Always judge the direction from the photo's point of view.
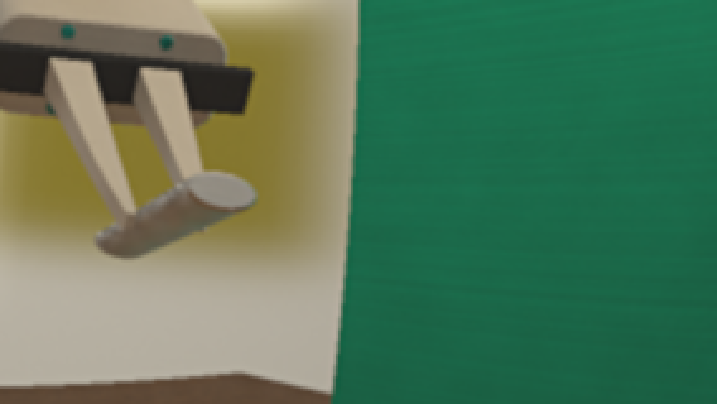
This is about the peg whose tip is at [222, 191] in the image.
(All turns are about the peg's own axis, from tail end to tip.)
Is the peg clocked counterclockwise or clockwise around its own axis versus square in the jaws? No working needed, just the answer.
Clockwise
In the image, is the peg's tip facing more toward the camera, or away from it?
Toward
